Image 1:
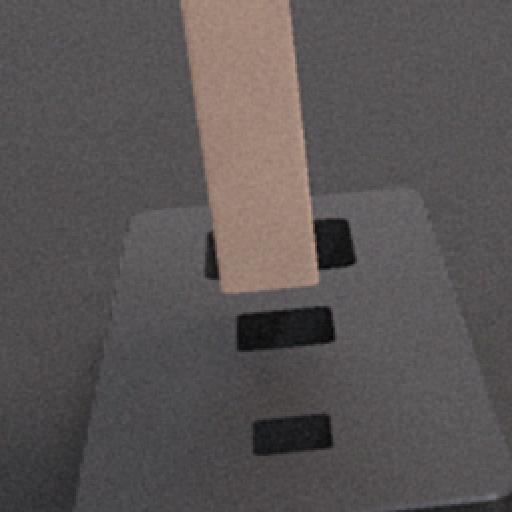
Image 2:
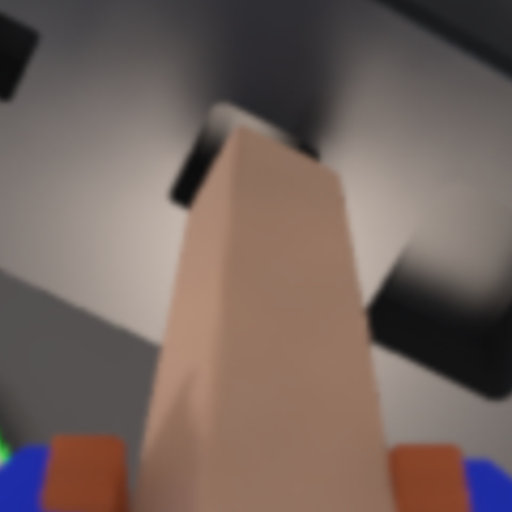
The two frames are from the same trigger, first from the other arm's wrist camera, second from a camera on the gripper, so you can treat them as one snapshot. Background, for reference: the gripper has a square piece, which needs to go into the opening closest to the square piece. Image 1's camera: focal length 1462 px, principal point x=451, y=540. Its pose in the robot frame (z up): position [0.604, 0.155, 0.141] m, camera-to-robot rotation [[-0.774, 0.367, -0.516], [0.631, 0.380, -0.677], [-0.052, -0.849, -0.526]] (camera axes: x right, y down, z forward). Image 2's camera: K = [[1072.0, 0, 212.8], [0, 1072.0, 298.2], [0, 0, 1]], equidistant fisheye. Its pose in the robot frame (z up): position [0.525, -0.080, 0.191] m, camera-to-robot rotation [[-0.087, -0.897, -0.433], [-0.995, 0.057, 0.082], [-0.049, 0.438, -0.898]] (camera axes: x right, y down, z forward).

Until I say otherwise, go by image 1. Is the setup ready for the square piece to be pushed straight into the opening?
No. Move the square piece 2 mm right and 3 mm to the near side. Then push it straight in.
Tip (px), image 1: x=269, y=271
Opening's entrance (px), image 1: x=285, y=328
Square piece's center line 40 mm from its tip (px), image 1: x=242, y=57
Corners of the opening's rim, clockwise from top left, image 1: x=235, y=314, x=331, y=304, x=337, y=343, x=235, y=353
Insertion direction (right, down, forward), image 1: [0.05, 0.85, 0.53]
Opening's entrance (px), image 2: x=243, y=176
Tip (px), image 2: x=263, y=199
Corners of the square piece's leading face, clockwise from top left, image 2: x=237, y=121, x=345, y=176, x=287, y=273, x=183, y=222
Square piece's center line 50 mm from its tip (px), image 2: x=260, y=364
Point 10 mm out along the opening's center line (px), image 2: x=242, y=198
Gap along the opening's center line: 11 mm
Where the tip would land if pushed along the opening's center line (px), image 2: x=263, y=176
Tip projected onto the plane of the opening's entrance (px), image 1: x=276, y=323
